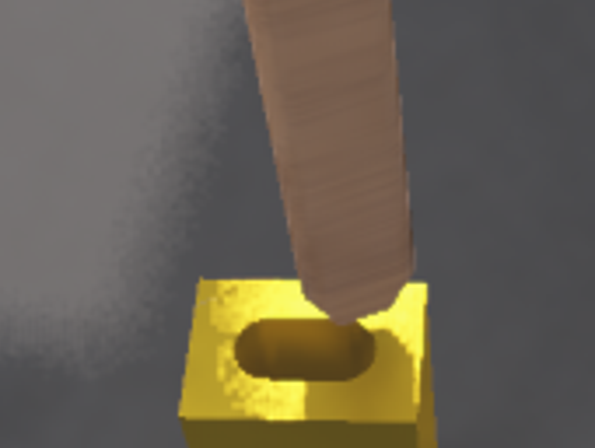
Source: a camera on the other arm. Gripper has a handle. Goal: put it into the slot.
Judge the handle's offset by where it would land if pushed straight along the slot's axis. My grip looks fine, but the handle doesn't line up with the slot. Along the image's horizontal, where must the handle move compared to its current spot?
To the left of it.

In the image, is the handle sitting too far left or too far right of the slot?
Right

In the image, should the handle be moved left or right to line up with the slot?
Left

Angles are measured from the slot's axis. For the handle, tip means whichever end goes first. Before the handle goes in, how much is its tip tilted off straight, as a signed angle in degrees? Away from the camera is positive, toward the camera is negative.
+2.8°

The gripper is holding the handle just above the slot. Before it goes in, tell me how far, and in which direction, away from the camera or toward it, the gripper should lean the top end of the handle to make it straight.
2.8 degrees, away from the camera

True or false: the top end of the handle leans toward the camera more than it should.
True

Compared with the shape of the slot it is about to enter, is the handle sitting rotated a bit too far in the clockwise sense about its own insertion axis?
No

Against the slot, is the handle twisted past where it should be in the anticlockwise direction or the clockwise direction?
anticlockwise

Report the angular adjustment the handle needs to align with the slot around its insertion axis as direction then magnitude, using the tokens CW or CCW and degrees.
CW 22.9

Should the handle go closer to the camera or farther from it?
Closer

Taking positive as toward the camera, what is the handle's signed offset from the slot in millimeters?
-1 mm

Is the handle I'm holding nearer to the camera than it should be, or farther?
It's farther than it should be.
